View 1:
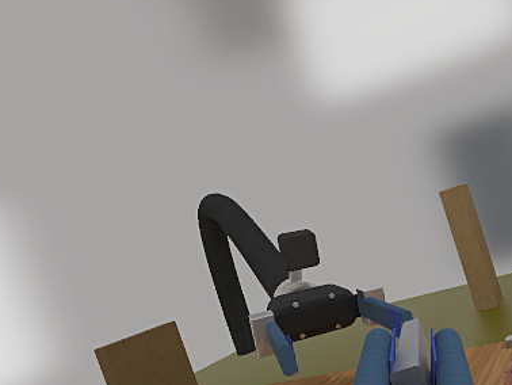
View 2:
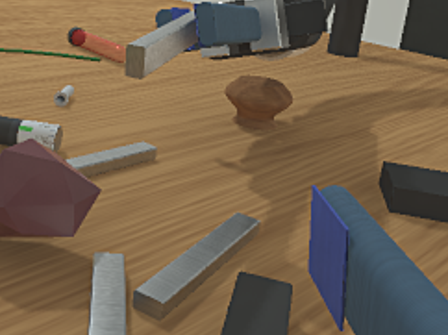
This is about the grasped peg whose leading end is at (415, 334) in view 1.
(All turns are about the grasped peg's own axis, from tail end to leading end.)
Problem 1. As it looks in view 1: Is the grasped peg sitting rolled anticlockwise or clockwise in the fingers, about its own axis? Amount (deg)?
Anticlockwise, 18 degrees
